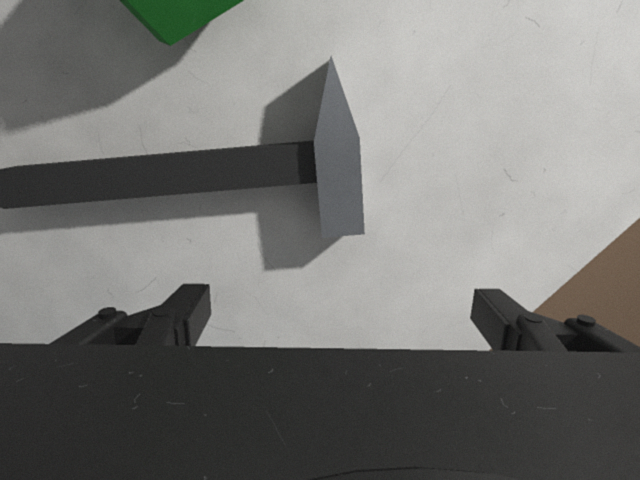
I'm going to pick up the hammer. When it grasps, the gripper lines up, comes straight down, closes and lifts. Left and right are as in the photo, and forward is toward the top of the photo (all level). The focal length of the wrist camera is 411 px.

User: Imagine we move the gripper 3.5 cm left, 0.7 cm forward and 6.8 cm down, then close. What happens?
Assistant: A finger hits the hammer on the way in.

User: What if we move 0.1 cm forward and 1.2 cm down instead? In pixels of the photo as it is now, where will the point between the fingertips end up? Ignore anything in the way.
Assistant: (340, 283)

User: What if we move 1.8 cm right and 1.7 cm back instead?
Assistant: (389, 343)
